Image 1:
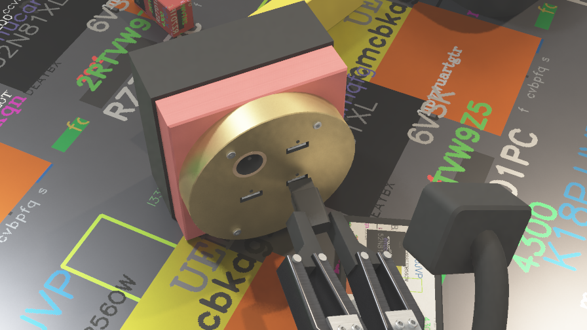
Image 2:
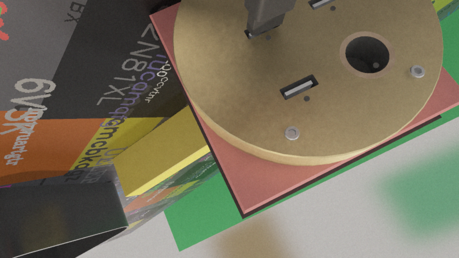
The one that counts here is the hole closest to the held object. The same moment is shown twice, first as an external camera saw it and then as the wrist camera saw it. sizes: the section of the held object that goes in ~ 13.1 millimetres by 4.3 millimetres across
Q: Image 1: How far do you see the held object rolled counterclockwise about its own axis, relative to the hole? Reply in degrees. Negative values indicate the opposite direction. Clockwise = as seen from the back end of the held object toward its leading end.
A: 2

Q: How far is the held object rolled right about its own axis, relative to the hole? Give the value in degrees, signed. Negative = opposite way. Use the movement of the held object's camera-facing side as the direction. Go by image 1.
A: -2

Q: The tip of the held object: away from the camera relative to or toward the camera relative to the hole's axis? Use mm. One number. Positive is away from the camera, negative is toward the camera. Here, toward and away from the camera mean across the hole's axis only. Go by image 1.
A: -1.5

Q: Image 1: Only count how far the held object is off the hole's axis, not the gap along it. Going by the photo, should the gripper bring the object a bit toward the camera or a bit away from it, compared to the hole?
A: A bit away from the camera, 1.5 mm.

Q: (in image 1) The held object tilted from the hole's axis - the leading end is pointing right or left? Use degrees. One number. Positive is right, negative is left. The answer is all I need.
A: 8

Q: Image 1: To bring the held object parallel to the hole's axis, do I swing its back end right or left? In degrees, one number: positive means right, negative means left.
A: 8

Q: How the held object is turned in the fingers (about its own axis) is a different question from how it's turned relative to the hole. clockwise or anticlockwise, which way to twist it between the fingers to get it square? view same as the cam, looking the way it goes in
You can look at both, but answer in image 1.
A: clockwise

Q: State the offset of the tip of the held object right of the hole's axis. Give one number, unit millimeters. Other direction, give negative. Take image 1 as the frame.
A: 0.6
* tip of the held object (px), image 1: (299, 182)
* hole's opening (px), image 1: (297, 180)
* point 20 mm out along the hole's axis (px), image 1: (312, 206)
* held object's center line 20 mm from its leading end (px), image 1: (310, 210)
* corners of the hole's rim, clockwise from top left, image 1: (286, 181), (308, 173), (307, 178), (286, 186)
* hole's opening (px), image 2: (261, 28)
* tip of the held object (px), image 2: (264, 26)
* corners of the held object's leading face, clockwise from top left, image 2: (245, 27), (276, 16), (282, 24), (251, 36)
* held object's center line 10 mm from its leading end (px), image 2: (269, 3)
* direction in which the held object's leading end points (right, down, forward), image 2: [-0.06, 0.37, 0.93]
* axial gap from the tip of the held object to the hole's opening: 3.0 mm
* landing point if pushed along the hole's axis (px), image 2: (263, 31)
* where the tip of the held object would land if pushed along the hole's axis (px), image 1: (297, 178)
